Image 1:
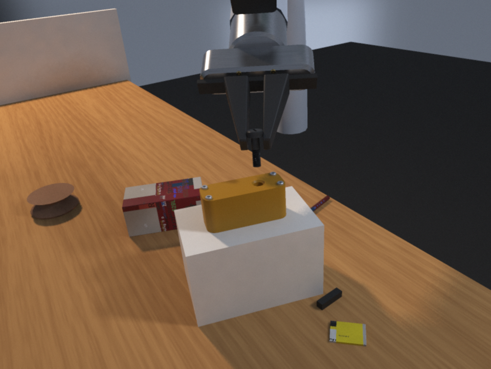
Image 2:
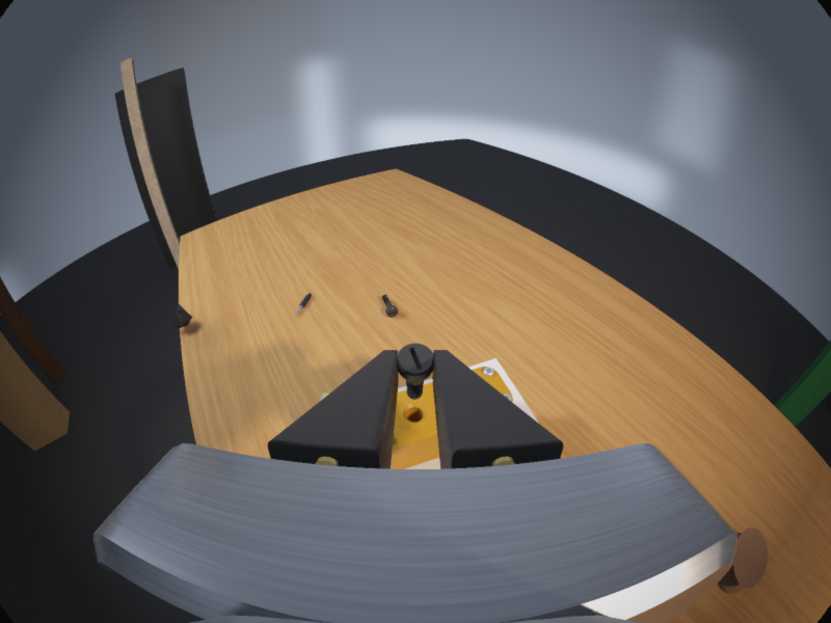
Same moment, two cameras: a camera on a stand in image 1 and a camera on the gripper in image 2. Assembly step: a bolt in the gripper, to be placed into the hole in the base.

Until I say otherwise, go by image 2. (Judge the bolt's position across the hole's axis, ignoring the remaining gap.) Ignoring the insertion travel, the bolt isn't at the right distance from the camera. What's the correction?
Bring it closer to the camera.
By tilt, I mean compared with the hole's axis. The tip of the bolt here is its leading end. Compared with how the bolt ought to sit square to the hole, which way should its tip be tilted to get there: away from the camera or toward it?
Toward it
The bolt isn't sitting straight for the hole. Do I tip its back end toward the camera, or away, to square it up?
Away
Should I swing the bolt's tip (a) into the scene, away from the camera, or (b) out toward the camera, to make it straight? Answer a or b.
b
